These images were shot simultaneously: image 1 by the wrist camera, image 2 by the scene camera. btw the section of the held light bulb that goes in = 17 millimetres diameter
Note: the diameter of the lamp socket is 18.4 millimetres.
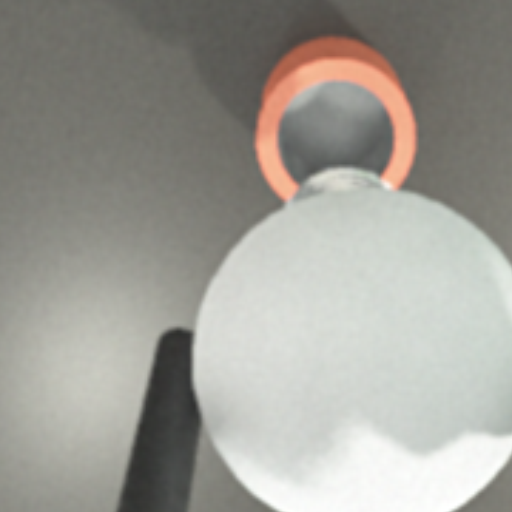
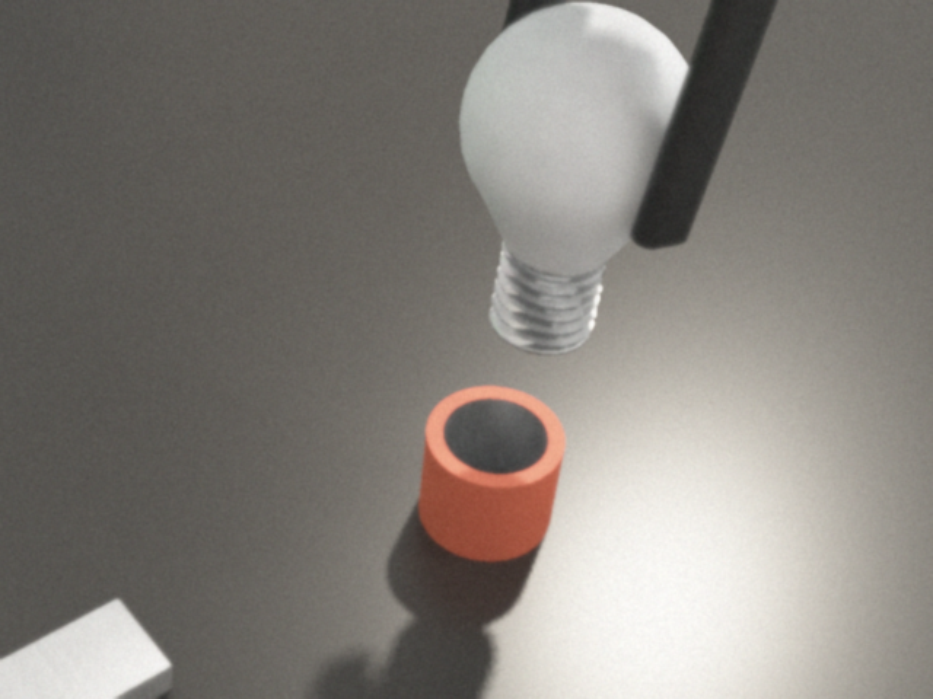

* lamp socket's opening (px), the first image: [335, 141]
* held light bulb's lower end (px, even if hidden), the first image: [342, 225]
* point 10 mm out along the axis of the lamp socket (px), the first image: [337, 158]
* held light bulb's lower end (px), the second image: [539, 324]
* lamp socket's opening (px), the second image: [495, 435]
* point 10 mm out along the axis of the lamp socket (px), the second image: [502, 393]
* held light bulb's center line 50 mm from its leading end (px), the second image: [594, 53]
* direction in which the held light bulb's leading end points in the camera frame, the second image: [-0.12, 0.76, 0.64]
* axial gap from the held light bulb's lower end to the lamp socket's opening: 23.7 mm
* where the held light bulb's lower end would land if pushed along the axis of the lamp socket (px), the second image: [523, 426]
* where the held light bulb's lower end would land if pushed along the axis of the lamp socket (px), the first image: [337, 176]

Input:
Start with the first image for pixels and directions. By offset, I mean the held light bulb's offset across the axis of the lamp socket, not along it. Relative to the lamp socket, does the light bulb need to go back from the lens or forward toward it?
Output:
Forward toward the lens, 5.4 mm.

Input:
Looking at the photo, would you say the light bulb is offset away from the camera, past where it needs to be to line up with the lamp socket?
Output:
Yes

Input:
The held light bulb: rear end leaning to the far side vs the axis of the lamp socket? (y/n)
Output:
yes

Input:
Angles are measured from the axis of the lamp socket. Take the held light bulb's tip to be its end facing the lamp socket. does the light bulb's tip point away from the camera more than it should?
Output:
no

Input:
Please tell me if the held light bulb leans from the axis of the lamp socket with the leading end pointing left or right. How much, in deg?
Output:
left, 1.2 deg

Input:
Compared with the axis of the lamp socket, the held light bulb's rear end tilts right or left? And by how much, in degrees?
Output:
right, 1.2 deg
